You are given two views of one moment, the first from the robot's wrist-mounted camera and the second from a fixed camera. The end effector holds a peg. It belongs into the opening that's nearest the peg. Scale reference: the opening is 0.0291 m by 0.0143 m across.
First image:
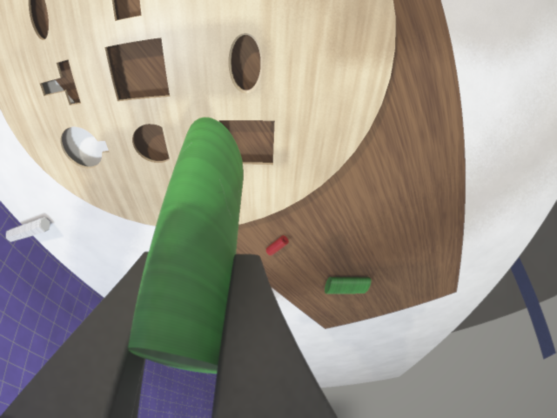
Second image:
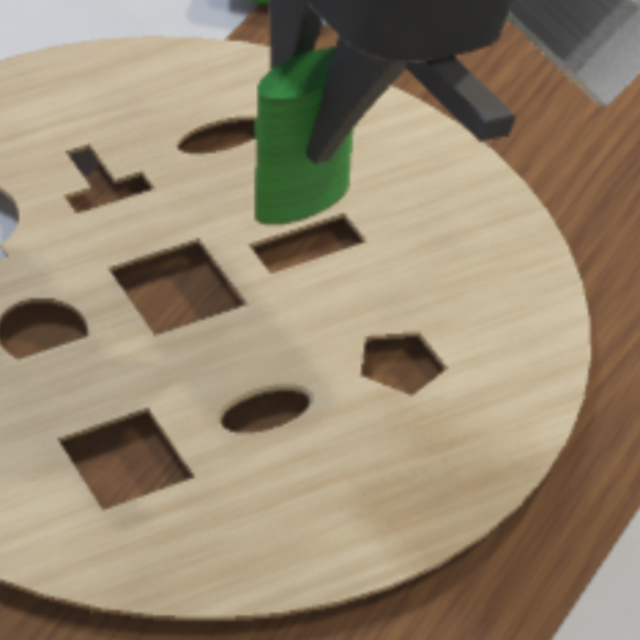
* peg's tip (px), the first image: (215, 167)
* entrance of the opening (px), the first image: (245, 64)
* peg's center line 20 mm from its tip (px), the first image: (200, 240)
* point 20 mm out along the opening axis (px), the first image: (240, 78)
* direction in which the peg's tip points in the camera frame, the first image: [0.00, -0.79, 0.61]
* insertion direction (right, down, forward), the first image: [-0.01, -0.73, 0.68]
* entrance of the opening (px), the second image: (266, 408)
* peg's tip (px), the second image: (301, 200)
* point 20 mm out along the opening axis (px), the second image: (273, 360)
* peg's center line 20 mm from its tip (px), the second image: (304, 143)
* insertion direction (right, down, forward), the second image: [-0.01, 0.60, 0.80]
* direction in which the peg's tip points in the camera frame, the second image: [0.08, 0.57, 0.82]
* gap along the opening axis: 80 mm
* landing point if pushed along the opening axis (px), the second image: (269, 407)
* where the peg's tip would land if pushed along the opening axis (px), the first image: (245, 62)
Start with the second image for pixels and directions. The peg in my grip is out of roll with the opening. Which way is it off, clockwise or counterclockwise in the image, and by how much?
Counterclockwise, by 2°.
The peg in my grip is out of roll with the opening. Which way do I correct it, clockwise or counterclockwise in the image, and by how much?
Clockwise, by 2°.
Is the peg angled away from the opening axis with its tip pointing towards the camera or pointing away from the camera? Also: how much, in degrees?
3 degrees away
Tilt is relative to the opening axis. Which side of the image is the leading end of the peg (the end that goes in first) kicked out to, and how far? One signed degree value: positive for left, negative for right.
-4°
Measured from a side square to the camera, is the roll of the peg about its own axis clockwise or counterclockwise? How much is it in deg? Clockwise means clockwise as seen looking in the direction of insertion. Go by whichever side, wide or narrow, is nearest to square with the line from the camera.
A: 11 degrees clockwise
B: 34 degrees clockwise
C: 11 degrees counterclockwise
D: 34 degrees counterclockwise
D
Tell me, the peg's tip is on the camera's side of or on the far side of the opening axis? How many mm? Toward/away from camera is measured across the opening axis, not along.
0 mm
